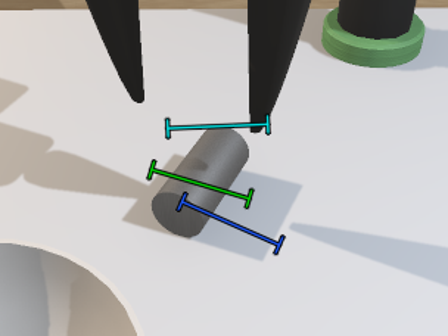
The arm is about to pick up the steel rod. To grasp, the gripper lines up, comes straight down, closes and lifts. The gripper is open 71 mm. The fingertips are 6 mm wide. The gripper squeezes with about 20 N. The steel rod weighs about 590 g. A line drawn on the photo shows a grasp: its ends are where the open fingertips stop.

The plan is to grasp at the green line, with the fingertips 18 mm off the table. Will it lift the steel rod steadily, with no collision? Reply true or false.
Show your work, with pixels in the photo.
Open fingertips: (151, 169) and (249, 198)
Way in: clear.
The fingers overlap it by 18 mm from their tips.
Width at the pads: 35 mm
Once gripped, the pads press on it about 5° from head-on.
Weight: about 590 g
Center of mass: (202, 179), 5 mm horizontally from the middle of where it's gripped
The pads can hold that.
Answer: true
